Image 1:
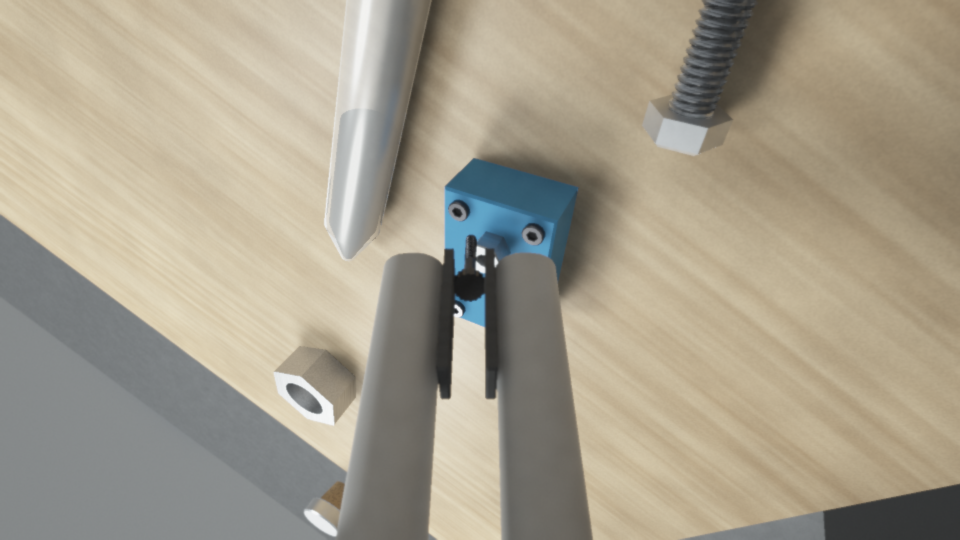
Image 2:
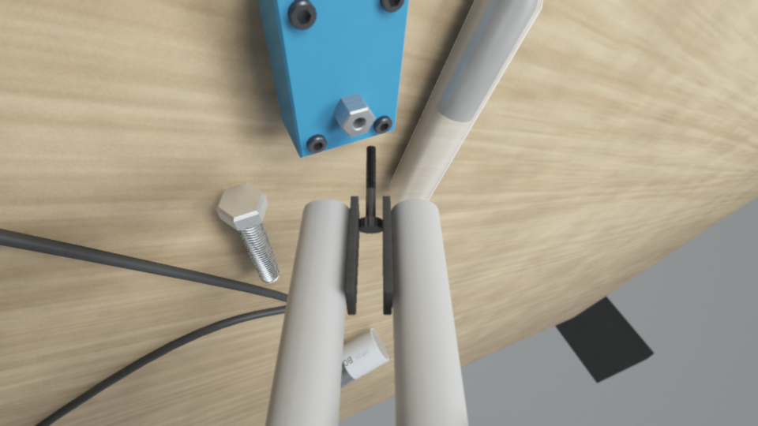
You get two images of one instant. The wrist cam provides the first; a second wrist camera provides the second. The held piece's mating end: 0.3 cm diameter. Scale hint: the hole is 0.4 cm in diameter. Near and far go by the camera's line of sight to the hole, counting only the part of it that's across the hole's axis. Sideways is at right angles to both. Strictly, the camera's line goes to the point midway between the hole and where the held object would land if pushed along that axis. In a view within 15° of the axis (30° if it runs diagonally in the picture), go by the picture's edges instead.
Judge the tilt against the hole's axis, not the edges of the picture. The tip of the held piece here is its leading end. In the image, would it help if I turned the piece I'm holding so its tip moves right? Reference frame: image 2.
No
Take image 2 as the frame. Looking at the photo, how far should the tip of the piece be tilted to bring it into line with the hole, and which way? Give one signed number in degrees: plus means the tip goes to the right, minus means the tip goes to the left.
-28°
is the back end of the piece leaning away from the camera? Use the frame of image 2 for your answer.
yes
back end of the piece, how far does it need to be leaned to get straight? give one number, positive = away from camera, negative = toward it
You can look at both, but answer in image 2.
-4°
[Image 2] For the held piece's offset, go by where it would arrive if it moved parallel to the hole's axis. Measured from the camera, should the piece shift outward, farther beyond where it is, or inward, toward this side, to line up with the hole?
Inward
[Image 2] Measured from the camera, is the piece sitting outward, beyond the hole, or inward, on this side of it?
Outward
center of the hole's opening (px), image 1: [483, 260]
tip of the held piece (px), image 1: [471, 239]
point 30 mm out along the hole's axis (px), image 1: [429, 333]
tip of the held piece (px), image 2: [371, 147]
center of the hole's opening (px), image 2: [359, 123]
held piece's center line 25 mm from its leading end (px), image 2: [370, 225]
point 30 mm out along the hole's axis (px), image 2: [408, 201]
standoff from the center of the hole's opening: 2.6 mm
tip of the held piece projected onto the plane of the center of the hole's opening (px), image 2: [367, 142]
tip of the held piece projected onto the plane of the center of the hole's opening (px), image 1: [475, 234]
